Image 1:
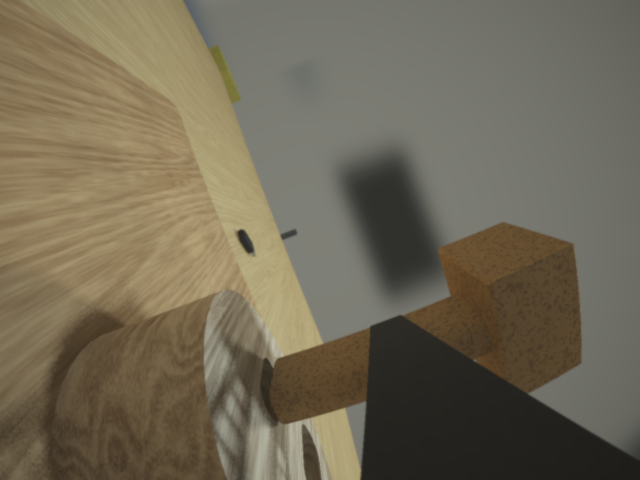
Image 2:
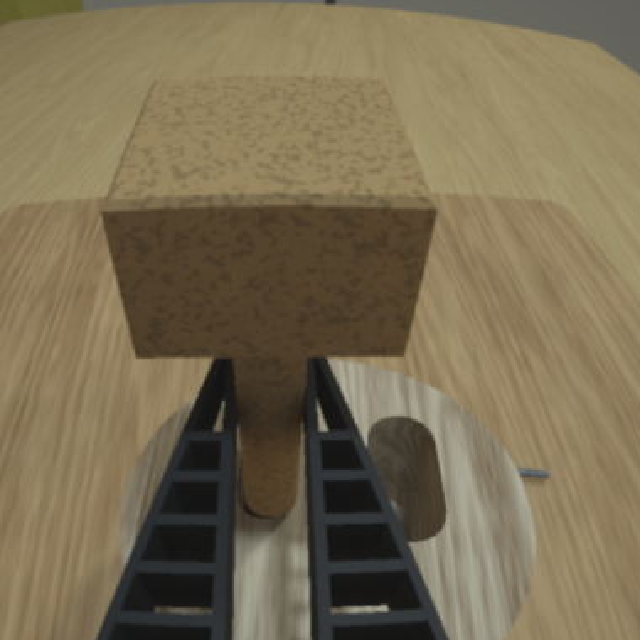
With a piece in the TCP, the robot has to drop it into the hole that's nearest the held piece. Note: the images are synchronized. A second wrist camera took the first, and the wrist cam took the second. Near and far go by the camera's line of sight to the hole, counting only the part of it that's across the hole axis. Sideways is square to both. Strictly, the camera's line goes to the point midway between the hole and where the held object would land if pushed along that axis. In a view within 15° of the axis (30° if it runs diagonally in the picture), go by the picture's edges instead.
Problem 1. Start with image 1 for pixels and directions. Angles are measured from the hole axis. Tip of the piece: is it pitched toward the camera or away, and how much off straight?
Away, 5°
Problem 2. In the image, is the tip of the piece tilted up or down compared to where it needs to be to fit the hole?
up
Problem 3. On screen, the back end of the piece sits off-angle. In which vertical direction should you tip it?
Up
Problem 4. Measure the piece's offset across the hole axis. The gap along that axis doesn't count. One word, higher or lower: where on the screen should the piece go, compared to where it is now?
higher
